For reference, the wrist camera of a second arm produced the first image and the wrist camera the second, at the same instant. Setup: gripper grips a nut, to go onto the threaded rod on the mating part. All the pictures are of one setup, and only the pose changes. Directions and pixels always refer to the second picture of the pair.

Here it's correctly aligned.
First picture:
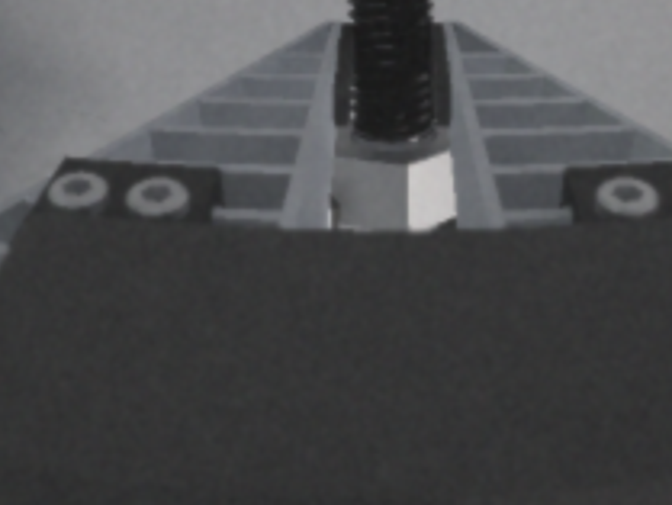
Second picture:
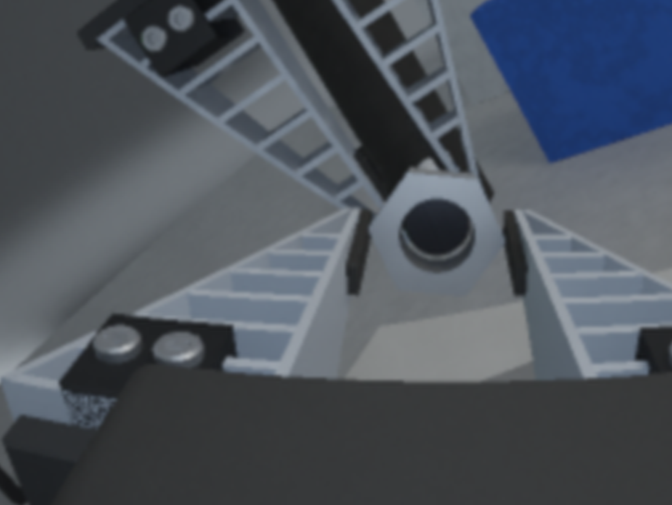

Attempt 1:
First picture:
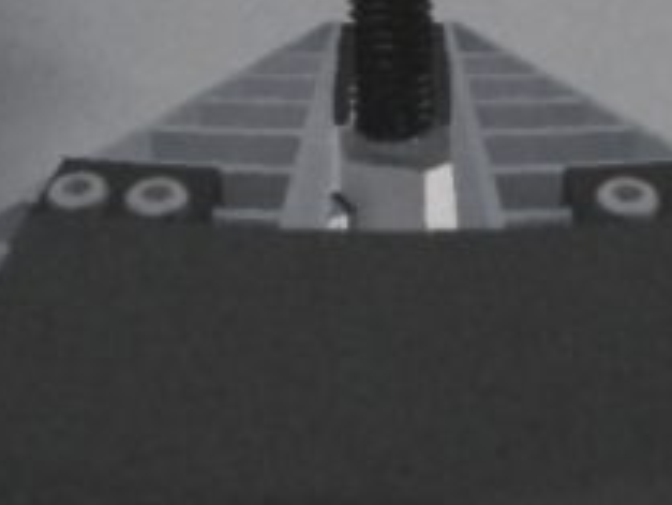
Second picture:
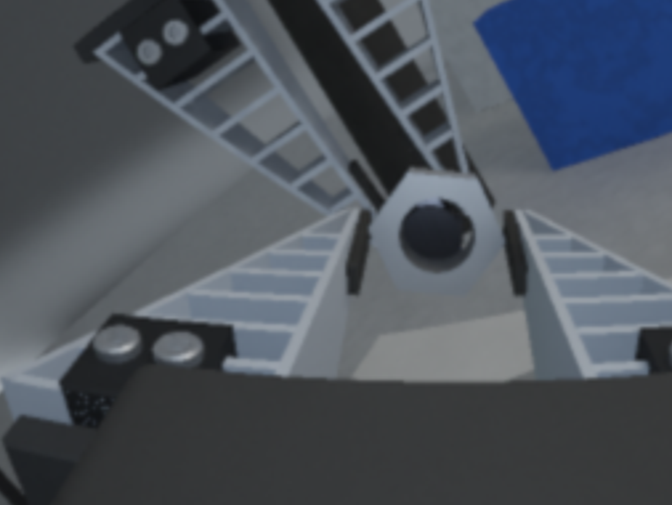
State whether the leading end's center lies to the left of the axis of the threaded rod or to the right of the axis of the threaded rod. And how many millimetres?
right, 2 mm
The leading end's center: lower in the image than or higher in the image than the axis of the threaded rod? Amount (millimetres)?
higher, 3 mm
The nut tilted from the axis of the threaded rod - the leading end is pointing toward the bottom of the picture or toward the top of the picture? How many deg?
up, 1°
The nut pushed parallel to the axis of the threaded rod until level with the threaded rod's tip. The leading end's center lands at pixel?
(437, 224)

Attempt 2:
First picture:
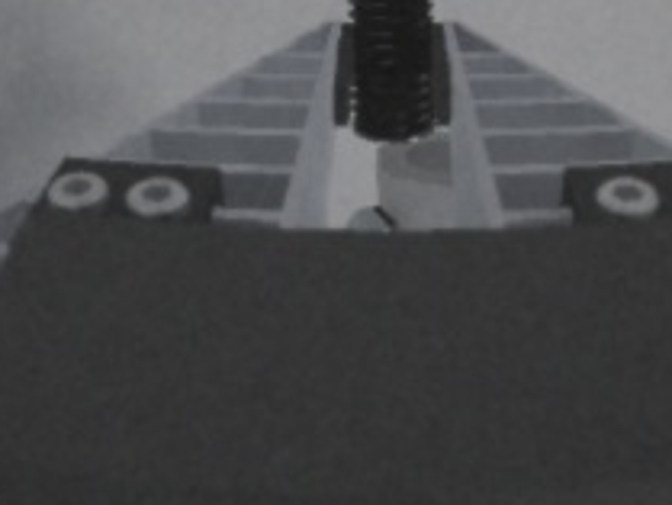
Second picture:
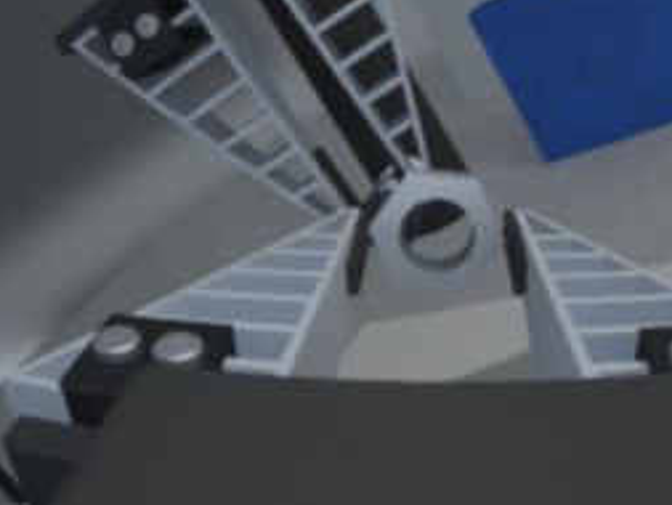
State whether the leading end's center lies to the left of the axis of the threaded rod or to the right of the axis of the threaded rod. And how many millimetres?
right, 12 mm
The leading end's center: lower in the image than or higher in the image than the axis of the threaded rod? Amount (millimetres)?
0 mm
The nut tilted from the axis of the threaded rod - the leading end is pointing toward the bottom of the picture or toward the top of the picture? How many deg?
0°
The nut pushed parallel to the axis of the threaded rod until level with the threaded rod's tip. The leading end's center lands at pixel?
(437, 219)
